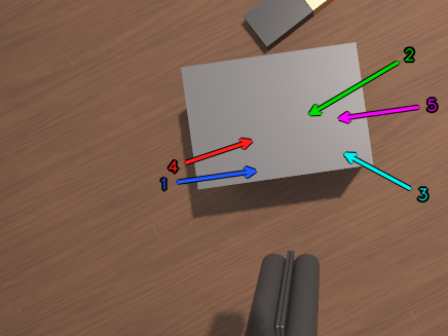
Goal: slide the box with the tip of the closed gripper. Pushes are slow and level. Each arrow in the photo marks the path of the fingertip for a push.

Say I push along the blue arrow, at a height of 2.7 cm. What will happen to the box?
It slides, and turns counterclockwise by about 15° (seen from above).
